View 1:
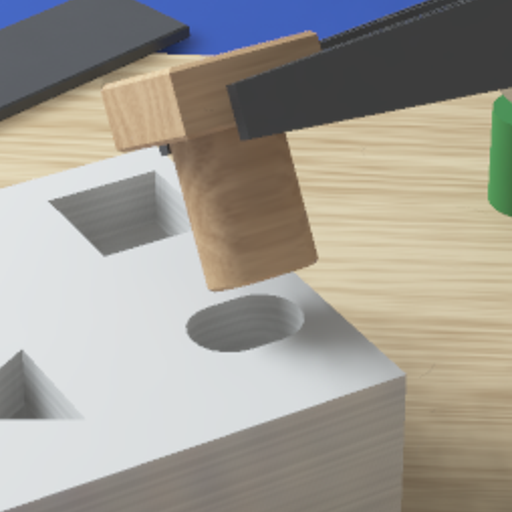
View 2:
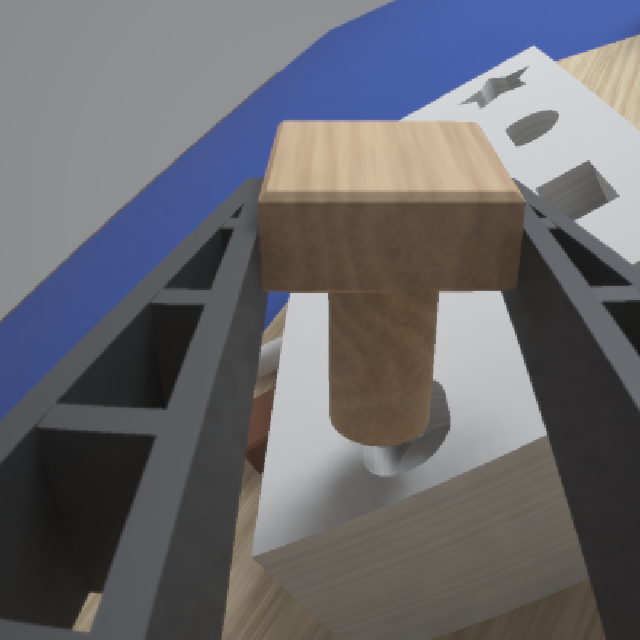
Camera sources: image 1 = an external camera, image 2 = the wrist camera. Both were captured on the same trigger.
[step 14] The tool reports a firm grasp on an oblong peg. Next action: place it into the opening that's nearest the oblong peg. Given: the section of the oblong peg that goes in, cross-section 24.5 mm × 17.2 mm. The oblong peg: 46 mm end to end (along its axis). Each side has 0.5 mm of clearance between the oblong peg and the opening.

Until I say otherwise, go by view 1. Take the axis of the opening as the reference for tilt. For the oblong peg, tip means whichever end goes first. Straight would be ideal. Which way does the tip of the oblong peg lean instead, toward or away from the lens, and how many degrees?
Toward the lens, 28°
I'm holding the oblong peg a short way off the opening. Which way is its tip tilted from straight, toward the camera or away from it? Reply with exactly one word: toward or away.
toward
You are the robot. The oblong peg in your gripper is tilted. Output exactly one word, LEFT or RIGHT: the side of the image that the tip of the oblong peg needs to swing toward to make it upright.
LEFT
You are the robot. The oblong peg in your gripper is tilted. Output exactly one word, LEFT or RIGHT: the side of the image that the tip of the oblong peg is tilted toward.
RIGHT
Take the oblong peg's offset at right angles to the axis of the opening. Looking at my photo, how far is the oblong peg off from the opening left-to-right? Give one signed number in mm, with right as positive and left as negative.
+3.9 mm
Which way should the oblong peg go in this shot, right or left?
It should go left.
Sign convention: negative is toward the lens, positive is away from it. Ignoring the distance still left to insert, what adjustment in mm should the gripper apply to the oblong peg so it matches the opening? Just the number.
-2.1
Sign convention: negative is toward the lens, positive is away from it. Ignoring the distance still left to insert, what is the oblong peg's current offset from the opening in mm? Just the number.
2.1
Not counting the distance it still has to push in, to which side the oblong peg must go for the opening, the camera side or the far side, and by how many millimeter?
To the camera side, 2.1 mm.
